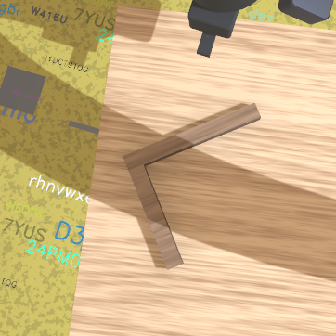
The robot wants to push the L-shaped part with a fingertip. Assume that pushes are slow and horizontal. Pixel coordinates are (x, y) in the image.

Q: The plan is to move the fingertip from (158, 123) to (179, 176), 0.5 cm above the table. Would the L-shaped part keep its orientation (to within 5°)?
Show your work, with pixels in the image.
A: In the image, it goes mostly down.
The center of mass is at (177, 171).
The push's line passes through the center of mass.
Pushing down, through the center of mass, slides it with almost no turn.
Answer: Yes.
